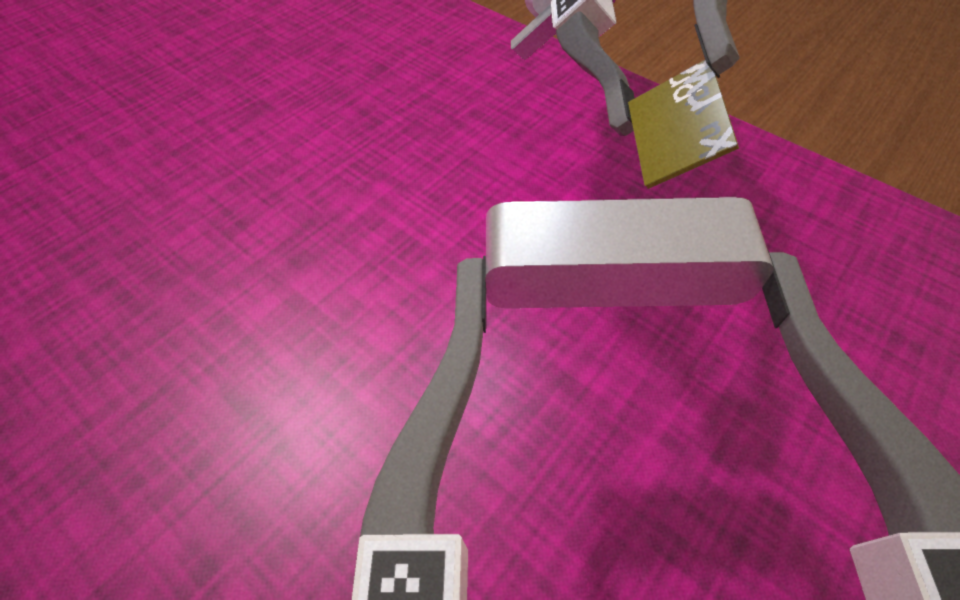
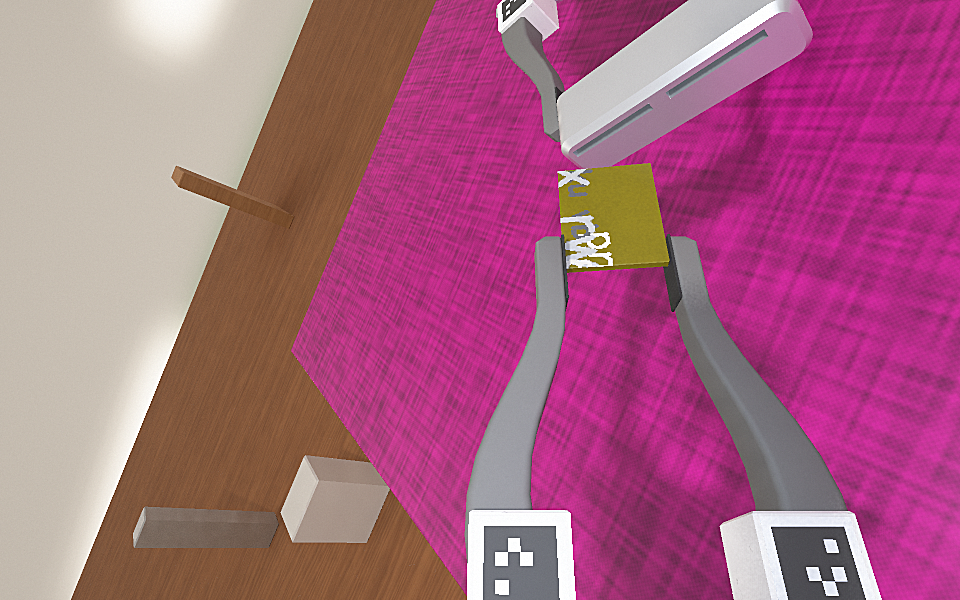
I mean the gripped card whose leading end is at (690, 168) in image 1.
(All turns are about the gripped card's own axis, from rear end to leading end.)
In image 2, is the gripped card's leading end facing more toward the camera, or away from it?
away
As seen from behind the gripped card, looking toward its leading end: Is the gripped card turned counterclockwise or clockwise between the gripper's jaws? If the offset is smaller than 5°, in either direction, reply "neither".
counterclockwise
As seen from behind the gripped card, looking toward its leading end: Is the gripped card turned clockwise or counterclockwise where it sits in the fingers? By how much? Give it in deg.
counterclockwise, 7.6°
